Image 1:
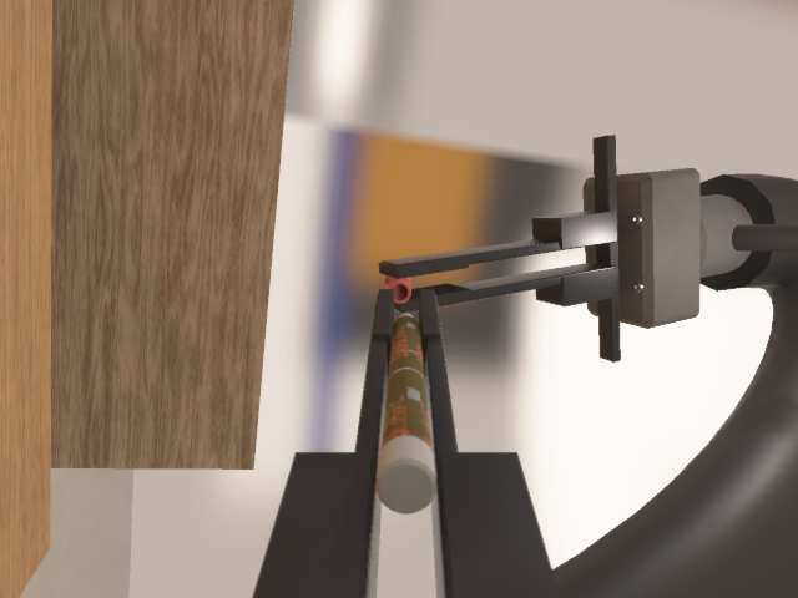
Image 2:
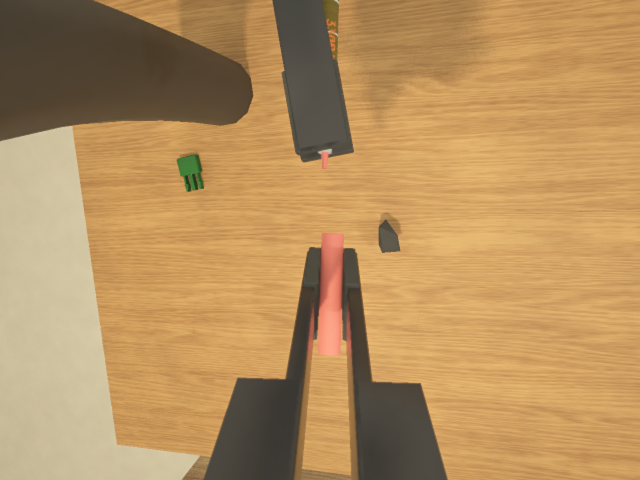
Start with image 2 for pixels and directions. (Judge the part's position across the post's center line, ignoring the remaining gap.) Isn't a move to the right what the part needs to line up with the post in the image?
No
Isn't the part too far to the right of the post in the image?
Yes
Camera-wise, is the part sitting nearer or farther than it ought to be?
farther
